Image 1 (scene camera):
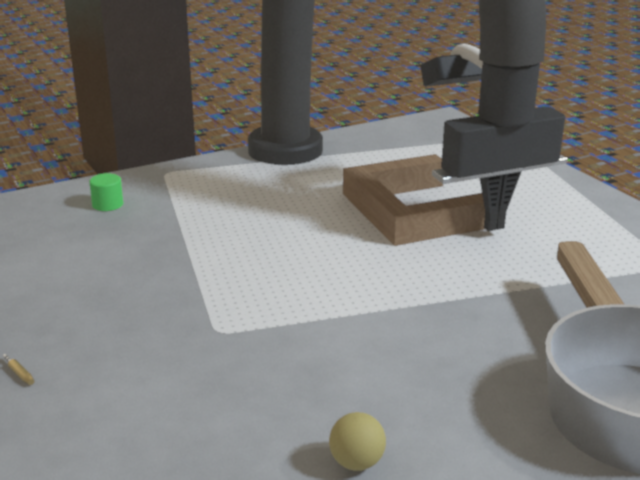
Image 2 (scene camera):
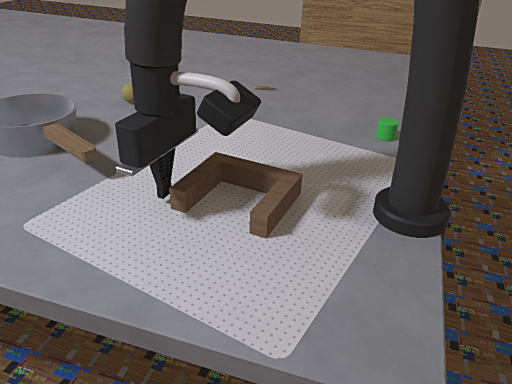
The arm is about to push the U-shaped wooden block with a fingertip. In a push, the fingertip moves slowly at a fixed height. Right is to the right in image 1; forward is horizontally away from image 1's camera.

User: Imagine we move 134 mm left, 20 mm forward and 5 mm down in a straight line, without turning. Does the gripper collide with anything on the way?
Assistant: Yes
